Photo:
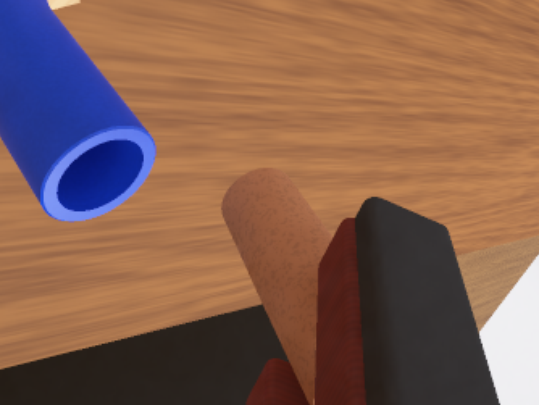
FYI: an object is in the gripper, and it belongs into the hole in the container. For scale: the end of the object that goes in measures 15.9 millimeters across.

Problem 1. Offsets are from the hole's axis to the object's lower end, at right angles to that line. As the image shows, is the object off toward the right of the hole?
Yes
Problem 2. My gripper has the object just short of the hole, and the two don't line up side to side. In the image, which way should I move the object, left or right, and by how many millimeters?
Left, 19.2 mm
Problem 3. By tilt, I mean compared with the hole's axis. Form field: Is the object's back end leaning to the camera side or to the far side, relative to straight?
The back end leans 17° to the camera side.
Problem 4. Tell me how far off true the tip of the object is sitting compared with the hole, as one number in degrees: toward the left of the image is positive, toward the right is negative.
-8°
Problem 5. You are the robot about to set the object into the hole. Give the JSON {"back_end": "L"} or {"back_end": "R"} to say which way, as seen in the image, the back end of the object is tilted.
{"back_end": "L"}
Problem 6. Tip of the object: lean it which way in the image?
Left
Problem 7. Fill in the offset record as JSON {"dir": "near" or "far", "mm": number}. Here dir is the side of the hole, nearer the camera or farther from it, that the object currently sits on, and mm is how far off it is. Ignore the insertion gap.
{"dir": "far", "mm": 18.0}
